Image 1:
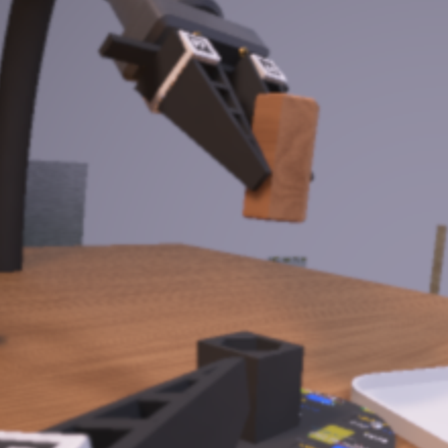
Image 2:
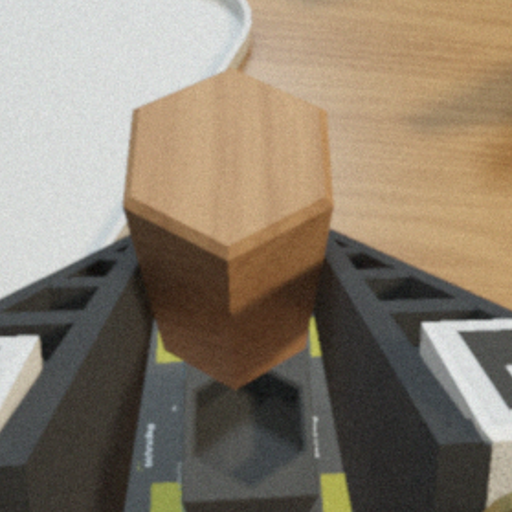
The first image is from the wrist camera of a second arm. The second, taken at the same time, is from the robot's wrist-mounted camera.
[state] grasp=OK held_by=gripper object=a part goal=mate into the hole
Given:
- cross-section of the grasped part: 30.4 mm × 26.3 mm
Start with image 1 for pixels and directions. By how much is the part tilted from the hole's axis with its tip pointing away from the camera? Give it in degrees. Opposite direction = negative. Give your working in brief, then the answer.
If it were straight, the part would be seen about 87° from end-on
It's seen about 88° from end-on
Its top leans 88 - 87 = 1° away from the camera, so its tip points toward the camera
Answer: -1
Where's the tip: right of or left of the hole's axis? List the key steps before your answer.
Tip at (274, 220), hole at (250, 342)
Gap along the axis ≈ 56.9 mm
Pushed straight in, it lands at (264, 344)
Its miss has a component of 14.0 px right
Scale that way ≈ 2.14 px/mm
Offset = 14.0 / 2.14 = 6.5 mm
Answer: right
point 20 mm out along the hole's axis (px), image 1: (253, 300)
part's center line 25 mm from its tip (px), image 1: (280, 164)
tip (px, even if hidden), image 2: (235, 313)
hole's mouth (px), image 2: (248, 420)
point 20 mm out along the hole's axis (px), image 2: (249, 398)
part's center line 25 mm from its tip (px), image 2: (233, 255)
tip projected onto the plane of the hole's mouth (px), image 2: (236, 397)
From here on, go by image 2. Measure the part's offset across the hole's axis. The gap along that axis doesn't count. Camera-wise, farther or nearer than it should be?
Farther
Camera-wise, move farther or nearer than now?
Nearer
